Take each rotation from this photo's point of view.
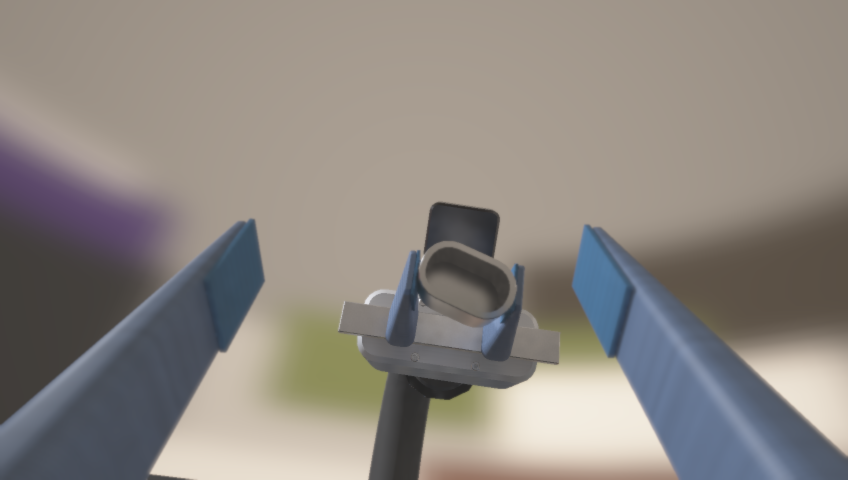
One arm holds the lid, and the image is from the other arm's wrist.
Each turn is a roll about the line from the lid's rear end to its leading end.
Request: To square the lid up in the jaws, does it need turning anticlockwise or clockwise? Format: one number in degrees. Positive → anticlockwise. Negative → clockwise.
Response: 17
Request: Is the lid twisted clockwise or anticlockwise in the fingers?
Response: Clockwise
